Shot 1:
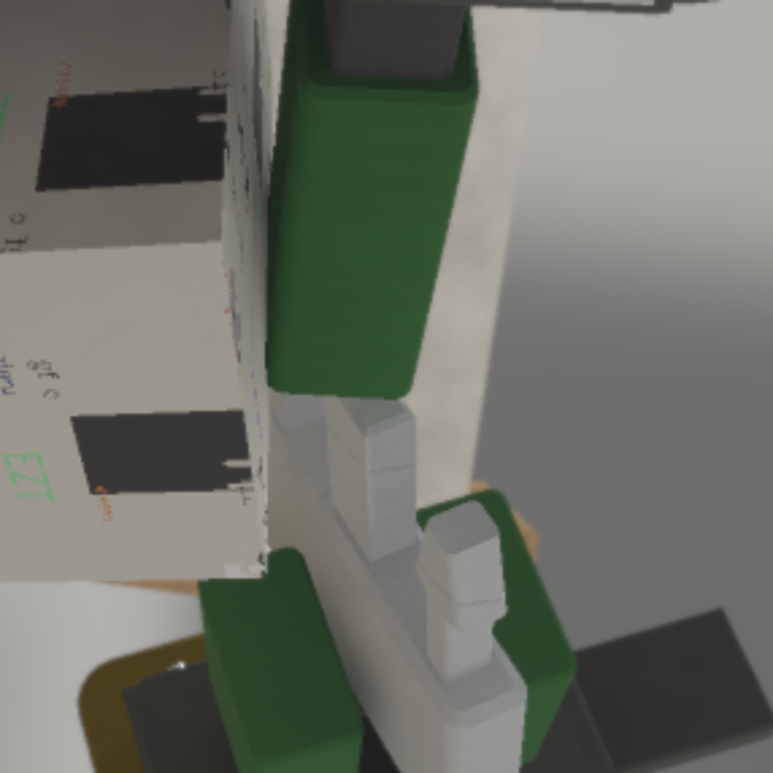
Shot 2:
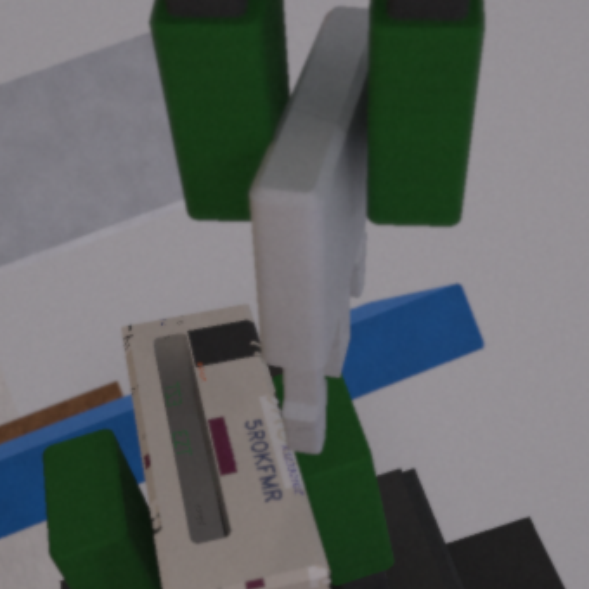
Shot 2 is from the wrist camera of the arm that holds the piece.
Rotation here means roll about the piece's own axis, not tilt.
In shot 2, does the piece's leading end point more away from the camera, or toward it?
away
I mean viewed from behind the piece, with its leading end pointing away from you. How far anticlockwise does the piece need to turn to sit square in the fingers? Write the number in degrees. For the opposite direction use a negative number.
8
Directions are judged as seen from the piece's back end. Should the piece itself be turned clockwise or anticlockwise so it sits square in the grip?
anticlockwise
